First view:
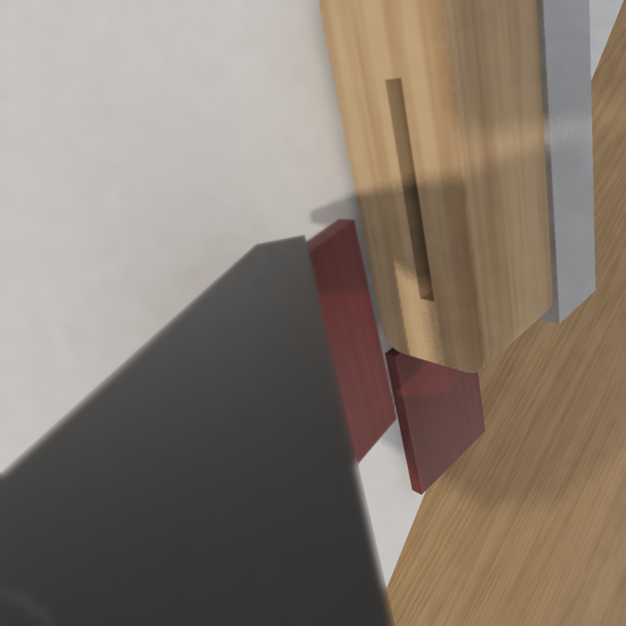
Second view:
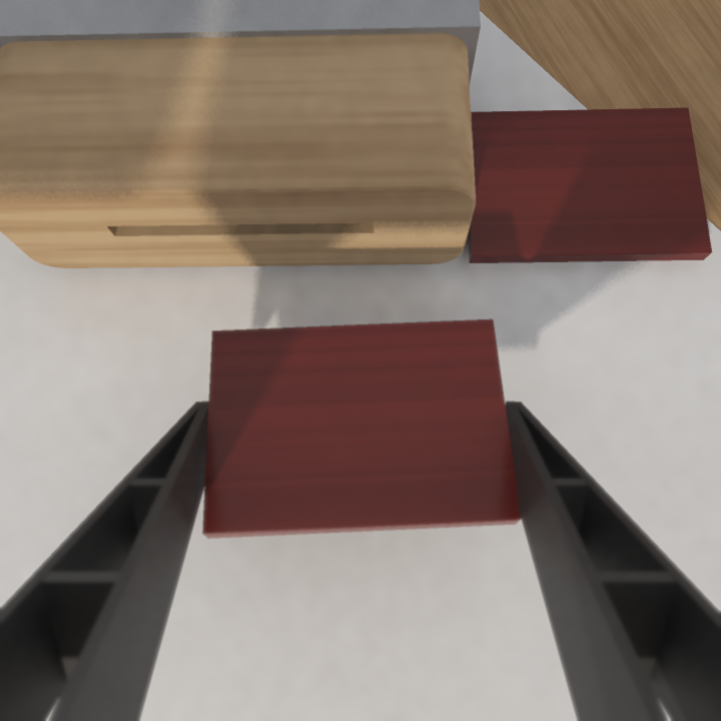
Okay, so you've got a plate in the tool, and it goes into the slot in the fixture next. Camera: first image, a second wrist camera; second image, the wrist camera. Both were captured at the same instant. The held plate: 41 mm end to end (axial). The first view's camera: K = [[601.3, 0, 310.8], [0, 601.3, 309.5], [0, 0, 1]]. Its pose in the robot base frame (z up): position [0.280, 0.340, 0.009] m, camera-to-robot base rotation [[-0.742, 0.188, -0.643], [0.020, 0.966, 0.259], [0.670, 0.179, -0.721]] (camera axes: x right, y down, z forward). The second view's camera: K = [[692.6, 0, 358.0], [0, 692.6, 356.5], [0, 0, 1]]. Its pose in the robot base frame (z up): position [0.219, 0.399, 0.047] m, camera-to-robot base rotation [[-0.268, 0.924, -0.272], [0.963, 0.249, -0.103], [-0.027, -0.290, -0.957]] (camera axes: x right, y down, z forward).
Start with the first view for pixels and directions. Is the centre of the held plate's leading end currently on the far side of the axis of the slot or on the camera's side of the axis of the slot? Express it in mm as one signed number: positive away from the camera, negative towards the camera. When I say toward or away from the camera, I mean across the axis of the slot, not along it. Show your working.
The first view: leading end at (370, 326), slot at (411, 198)
The second view: leading end at (353, 329), slot at (241, 229)
Let g be the gap along the axis, d the offset away from the first view's camera, and s the offset downward in the first view
s ≈ 21.5 mm
In the first view it looks 22.7 mm out along the axis: 0.69 g + 0.72 d - 0.07 s = 22.7
In the second view it looks 23.5 mm across the axis (right is positive): 0.68 d + 0.74 s = 23.5
Solving: g = 23.4 mm, d = 11.2 mm
Answer: 11.2

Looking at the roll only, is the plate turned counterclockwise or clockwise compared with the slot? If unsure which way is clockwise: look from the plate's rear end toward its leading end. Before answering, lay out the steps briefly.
Across its leading end, its midline runs from (347, 218) to (390, 416)
Matched to the slot, that would run from (344, 218) to (392, 416)
So it's rolled about 2° clockwise
Answer: clockwise

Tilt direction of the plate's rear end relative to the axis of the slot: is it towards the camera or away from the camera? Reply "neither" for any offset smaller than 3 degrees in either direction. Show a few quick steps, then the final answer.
Leading end at (370, 326)
10 mm back along its center line: (347, 348)
If it were straight, that would be at (342, 345)
The difference has a component of 2.1 px towards the camera
At about 2.42 px/mm, that's 2.1 / 2.42 = 0.9 mm
Its rear end leans asin(0.9 / 10) = 5° that way, so its leading end points away from the camera
Answer: towards

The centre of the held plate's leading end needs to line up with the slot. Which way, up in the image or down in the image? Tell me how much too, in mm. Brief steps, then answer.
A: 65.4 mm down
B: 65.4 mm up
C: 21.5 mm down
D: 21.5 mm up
Leading end at (370, 326), slot at (411, 198)
Gap along the axis ≈ 23.4 mm
Pushed straight in, it lands at (428, 286)
Its miss has a component of 83.5 px down in the image
Scale that way ≈ 3.88 px/mm
Offset = 83.5 / 3.88 = 21.5 mm
Answer: D

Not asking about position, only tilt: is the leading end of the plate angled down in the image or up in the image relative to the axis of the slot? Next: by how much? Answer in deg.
6 degrees up

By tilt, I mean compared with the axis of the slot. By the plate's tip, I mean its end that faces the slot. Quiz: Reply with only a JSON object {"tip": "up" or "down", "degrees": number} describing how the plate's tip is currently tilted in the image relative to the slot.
{"tip": "up", "degrees": 6}

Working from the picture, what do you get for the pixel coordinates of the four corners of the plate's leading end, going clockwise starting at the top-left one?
(339, 218), (354, 219), (397, 418), (383, 414)

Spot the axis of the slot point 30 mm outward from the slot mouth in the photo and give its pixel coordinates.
(328, 243)

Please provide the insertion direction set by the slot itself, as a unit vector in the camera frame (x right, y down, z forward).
[0.71, -0.44, 0.55]

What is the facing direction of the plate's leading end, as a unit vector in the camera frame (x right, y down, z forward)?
[0.61, -0.50, 0.62]

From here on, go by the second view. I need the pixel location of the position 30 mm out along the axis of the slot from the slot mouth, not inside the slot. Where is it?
(234, 362)

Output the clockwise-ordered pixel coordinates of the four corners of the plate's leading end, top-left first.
(212, 330), (493, 318), (489, 328), (216, 339)

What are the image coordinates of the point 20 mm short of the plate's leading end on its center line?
(357, 421)

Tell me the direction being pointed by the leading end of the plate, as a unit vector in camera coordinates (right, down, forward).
[-0.04, -0.91, 0.41]

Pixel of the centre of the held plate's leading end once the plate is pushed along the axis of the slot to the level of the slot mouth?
(353, 225)

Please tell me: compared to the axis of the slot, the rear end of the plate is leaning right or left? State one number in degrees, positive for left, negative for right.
-2
